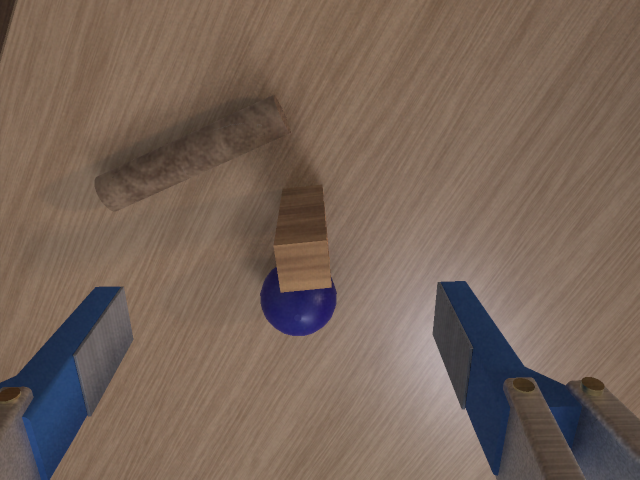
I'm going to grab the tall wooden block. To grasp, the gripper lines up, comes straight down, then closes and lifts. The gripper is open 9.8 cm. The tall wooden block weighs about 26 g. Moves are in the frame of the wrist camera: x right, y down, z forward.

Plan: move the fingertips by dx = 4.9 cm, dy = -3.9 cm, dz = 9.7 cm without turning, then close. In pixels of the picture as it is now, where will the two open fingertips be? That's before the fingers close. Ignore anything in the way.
(295, 210) and (486, 207)

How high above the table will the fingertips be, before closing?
3.6 cm

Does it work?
No.

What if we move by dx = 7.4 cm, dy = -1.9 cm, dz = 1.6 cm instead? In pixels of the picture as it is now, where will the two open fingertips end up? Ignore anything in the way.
(358, 251) and (635, 247)

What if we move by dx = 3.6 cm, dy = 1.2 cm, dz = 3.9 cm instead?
(257, 330) and (503, 325)

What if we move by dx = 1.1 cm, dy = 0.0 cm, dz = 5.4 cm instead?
(201, 295) and (430, 291)

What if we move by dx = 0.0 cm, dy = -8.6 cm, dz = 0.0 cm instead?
(129, 45) and (434, 42)

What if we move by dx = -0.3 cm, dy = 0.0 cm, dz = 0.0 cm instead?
(120, 313) and (426, 308)

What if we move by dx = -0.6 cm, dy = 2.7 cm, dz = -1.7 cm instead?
(86, 417) and (428, 410)

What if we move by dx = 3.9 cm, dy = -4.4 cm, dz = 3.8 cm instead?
(264, 188) and (511, 184)

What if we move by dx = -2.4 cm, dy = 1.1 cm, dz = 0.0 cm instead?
(54, 346) and (360, 341)
